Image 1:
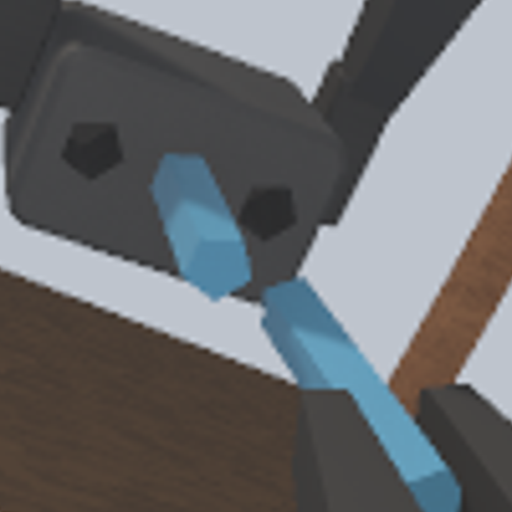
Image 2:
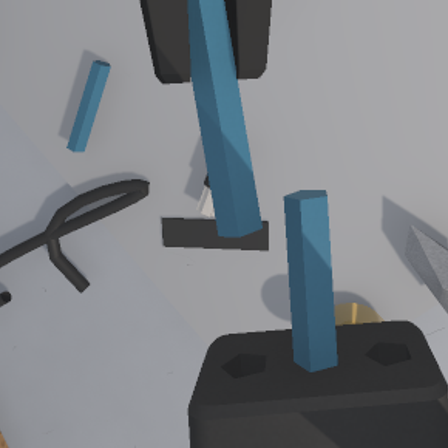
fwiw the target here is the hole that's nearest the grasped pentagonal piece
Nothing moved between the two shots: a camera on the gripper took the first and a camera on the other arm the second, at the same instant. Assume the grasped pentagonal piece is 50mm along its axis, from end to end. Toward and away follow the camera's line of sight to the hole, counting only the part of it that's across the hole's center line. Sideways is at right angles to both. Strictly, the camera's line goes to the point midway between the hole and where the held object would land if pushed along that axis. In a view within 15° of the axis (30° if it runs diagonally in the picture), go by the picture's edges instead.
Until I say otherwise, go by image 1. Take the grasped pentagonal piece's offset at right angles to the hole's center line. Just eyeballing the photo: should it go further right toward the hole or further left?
It should go further right.
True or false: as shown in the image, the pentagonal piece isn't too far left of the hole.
False
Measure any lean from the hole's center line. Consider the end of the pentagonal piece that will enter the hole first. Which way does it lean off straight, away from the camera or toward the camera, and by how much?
Toward the camera, 4°
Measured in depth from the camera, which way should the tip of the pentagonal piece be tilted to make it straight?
Away from the camera
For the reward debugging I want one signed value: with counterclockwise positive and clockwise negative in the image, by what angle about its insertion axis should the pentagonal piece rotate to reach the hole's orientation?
-20°
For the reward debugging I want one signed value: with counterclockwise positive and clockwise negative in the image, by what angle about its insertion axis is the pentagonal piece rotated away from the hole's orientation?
20°
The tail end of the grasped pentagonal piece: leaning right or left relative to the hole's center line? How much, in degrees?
5 deg right
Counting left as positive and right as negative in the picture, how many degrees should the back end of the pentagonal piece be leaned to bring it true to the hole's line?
5°
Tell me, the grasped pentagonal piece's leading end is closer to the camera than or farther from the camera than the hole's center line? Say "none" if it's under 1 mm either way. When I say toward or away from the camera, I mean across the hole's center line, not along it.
Farther
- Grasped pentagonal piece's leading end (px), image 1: [290, 307]
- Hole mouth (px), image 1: [268, 212]
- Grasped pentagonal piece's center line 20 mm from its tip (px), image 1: [338, 375]
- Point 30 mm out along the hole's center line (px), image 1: [312, 292]
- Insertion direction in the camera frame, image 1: [0.01, -0.35, 0.94]
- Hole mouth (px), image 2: [245, 364]
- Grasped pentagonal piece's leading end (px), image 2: [241, 230]
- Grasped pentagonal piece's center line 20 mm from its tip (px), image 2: [224, 135]
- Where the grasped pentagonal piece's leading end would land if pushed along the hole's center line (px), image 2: [248, 353]
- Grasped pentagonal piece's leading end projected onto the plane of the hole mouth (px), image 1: [254, 236]
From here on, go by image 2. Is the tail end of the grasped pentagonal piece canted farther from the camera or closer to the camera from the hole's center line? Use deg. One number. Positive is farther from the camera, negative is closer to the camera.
0
